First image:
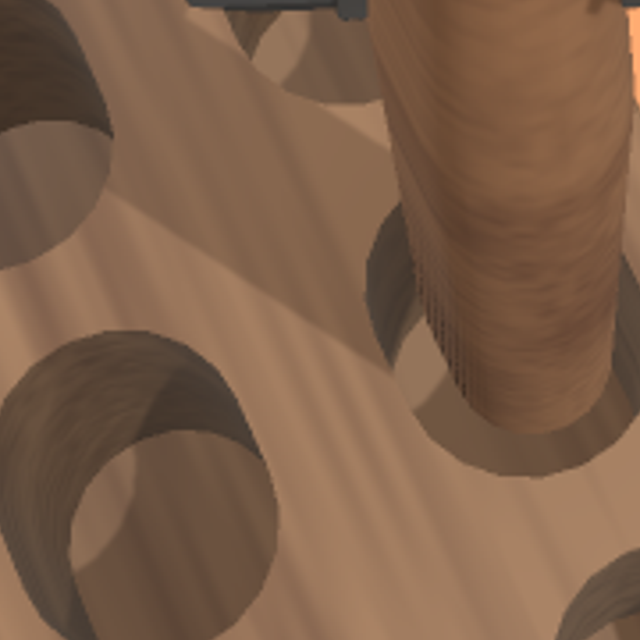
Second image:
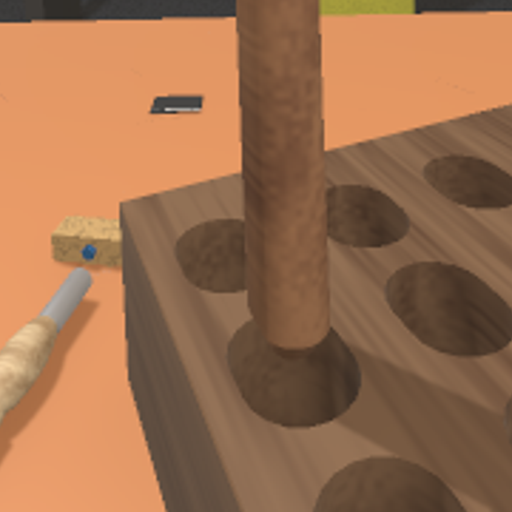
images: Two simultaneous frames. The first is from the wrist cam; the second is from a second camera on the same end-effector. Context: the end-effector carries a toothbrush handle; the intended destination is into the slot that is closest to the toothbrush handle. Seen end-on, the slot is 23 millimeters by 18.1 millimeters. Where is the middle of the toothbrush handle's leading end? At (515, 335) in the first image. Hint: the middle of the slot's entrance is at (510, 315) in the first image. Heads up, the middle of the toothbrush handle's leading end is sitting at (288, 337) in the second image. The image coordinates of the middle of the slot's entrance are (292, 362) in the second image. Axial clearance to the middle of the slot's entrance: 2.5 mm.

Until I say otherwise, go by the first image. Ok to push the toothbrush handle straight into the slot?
Yes. It's lined up and straight, so slide it straight in.
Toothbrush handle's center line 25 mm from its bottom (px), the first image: (510, 238)
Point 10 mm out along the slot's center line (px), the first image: (508, 278)
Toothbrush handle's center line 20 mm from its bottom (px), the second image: (284, 209)
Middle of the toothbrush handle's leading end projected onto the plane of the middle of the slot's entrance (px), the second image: (289, 352)
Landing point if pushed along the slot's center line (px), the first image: (516, 344)
